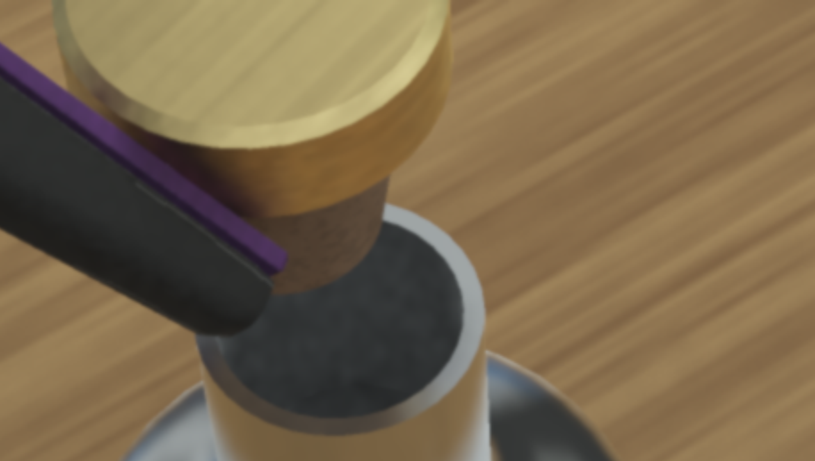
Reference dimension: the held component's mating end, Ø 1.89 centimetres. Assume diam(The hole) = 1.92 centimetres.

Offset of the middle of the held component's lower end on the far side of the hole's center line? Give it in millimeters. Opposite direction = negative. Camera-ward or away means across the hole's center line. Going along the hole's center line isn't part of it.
1.6
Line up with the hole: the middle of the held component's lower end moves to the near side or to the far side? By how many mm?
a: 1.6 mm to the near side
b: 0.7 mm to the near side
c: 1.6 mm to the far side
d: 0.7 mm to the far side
a
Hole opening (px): [339, 314]
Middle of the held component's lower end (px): [280, 210]
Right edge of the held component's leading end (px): [382, 199]
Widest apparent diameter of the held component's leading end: 207 px
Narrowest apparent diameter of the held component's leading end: 164 px
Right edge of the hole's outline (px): [463, 300]
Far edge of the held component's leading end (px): [270, 130]
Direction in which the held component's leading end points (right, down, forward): [-0.04, 0.54, 0.84]
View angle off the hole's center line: 35 degrees
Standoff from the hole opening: 11.7 mm
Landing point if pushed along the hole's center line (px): [292, 302]
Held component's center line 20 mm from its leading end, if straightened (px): [257, 34]
